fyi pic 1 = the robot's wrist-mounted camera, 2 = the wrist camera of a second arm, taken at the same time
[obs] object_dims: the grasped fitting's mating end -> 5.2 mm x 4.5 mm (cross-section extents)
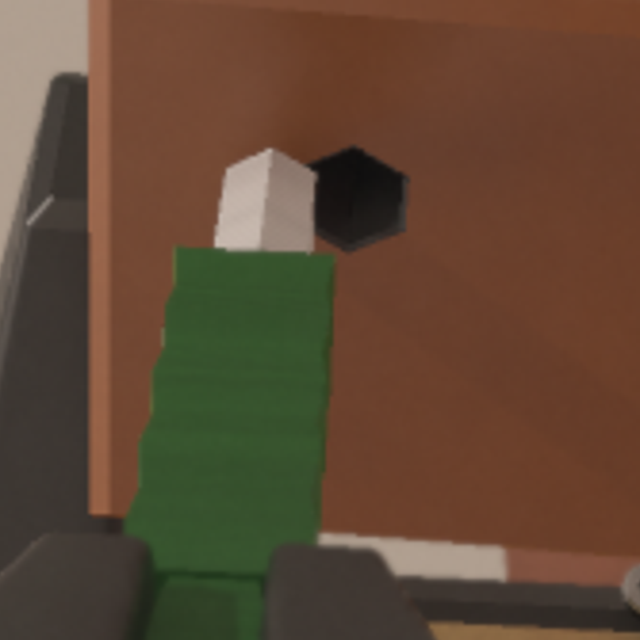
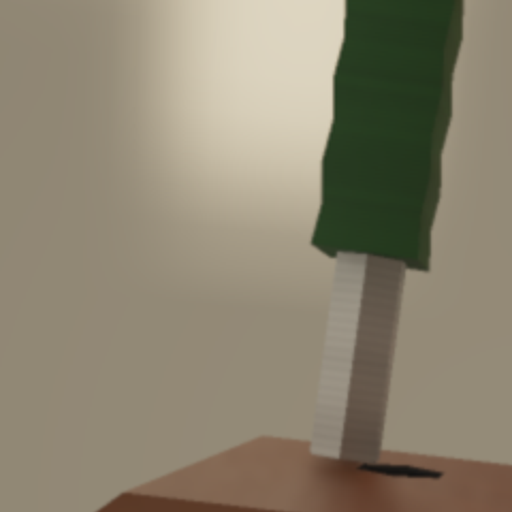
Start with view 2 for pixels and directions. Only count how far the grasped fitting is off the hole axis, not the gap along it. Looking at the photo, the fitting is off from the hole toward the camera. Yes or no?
No

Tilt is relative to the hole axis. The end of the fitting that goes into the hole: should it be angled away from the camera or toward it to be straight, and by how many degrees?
Away from the camera, 5°

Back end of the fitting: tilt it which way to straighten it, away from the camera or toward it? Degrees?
Toward the camera, 5°

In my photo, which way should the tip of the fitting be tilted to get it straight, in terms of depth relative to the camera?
Away from the camera

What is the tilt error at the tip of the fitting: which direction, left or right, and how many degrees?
Left, 2°

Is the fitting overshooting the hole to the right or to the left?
left
